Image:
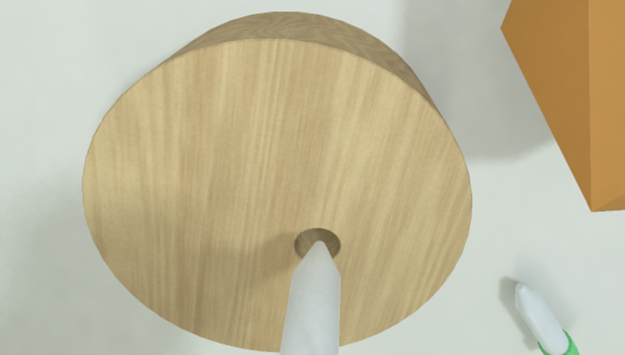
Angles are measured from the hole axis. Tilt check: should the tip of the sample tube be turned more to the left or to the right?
left
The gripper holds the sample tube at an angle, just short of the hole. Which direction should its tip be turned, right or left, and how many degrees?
Left, 2 degrees
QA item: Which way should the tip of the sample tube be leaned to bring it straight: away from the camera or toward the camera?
The tip should be leaned 5° away from the camera.
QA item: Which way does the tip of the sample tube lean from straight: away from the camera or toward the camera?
The tip leans 5° toward the camera.
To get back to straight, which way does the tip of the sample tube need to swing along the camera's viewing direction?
Away from the camera
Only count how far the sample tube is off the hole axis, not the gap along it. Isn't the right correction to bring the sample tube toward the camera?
No
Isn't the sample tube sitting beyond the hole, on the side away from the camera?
No
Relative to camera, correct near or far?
Far
